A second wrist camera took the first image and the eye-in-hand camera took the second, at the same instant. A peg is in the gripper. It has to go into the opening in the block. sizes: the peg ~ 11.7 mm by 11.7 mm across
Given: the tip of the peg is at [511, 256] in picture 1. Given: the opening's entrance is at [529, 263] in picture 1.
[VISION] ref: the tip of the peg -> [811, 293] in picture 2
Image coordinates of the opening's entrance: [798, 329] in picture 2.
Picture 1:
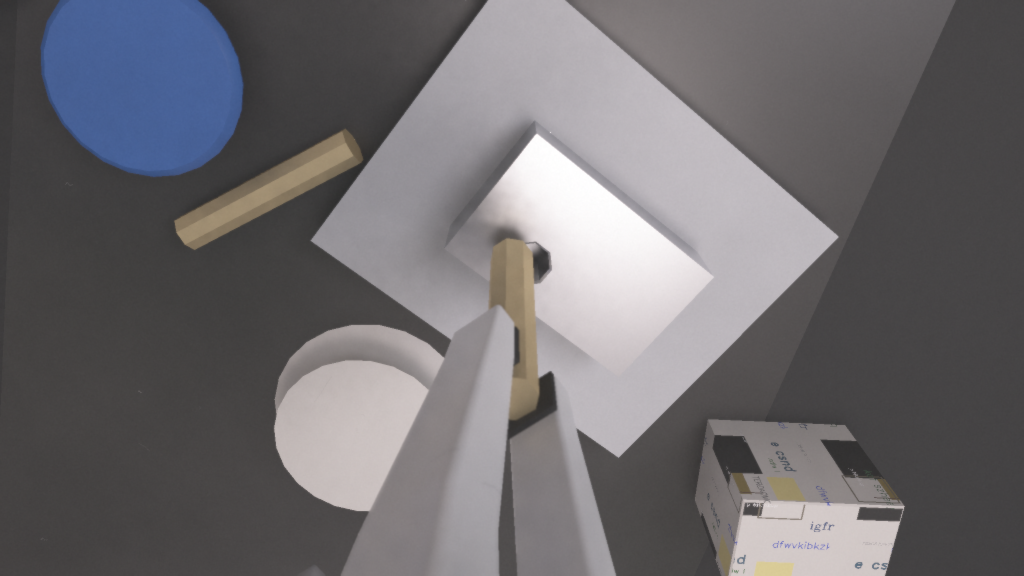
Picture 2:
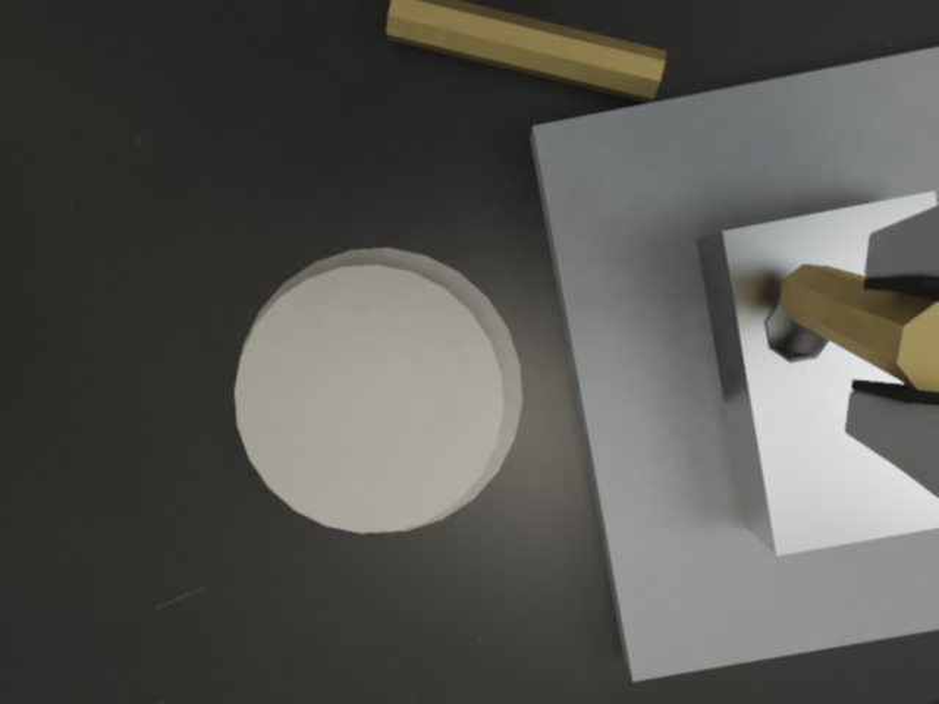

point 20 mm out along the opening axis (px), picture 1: [530, 287]
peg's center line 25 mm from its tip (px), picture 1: [511, 300]
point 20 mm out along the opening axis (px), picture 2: [835, 332]
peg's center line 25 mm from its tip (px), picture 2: [848, 308]
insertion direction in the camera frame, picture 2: [0.02, -0.07, 1.00]
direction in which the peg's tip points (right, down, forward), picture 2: [0.12, -0.18, 0.98]
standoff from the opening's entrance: 8.5 mm
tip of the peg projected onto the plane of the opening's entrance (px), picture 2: [796, 293]
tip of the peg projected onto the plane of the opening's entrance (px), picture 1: [511, 247]
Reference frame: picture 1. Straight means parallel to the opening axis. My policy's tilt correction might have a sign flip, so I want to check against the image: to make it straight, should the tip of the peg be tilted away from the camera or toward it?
The tip should be tilted away from the camera.
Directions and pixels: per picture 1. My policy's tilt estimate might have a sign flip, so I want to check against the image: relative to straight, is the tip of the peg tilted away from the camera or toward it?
The tip is tilted toward the camera.
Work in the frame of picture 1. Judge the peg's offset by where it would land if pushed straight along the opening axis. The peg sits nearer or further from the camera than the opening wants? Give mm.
Nearer, 5.4 mm.
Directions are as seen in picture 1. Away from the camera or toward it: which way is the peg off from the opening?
toward
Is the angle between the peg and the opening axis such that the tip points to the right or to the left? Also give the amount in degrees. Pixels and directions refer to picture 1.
0°
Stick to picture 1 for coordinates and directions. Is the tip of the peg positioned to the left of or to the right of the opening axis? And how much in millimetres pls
5.2 mm left
